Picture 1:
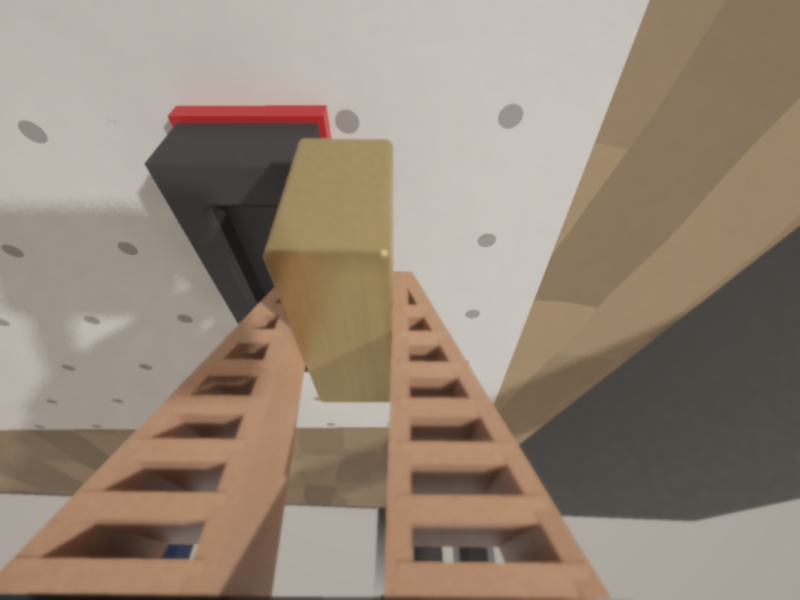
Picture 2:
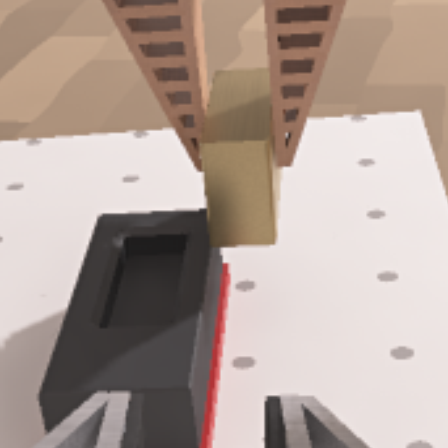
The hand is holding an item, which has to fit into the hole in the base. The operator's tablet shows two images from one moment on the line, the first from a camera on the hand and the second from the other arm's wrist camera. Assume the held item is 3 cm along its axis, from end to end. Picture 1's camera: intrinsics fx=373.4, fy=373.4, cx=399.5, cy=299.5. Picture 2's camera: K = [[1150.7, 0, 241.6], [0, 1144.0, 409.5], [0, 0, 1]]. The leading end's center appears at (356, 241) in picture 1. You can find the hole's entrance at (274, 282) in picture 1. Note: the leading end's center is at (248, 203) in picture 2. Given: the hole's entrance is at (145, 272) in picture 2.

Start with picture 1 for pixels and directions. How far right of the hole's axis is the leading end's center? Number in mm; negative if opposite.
19.0

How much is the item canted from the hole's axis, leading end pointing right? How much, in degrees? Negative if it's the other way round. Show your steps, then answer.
Leading end at (356, 241)
30 mm back along its center line: (345, 348)
If it were straight, that would be at (344, 346)
The difference has a component of 1.8 px right
At about 5.16 px/mm, that's 1.8 / 5.16 = 0.3 mm
Its rear end leans asin(0.3 / 30) = 1° that way, so its leading end points left
So: -1

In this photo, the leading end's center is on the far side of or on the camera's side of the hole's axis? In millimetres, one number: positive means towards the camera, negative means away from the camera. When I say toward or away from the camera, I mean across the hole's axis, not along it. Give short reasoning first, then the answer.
Picture 1: leading end at (356, 241), hole at (274, 282)
Picture 2: leading end at (248, 203), hole at (145, 272)
Let g be the gap along the axis, d the offset away from picture 1's camera, and s the offset to the right in picture 1
s ≈ 19.0 mm
In picture 1 it looks -15.0 mm out along the axis: 0.78 g + 0.63 d - 0.06 s = -15.0
In picture 2 it looks 15.7 mm out along the axis: 0.88 g - 0.41 d - 0.23 s = 15.7
Solving: g = 8.0 mm, d = -31.9 mm
So: 31.9
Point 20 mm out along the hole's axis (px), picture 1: (258, 336)
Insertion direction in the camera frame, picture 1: [0.01, -0.78, 0.63]
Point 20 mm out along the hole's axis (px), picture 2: (135, 206)
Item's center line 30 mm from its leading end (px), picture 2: (240, 103)
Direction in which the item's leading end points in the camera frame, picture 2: [0.08, 0.80, 0.59]
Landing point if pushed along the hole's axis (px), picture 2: (250, 228)
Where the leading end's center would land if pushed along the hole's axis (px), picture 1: (359, 220)

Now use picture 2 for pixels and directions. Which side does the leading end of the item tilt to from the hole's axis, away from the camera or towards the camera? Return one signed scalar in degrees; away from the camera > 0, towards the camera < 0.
1

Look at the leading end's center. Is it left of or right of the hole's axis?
Right

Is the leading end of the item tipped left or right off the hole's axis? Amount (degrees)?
0 deg

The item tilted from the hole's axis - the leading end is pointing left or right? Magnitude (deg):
0 deg
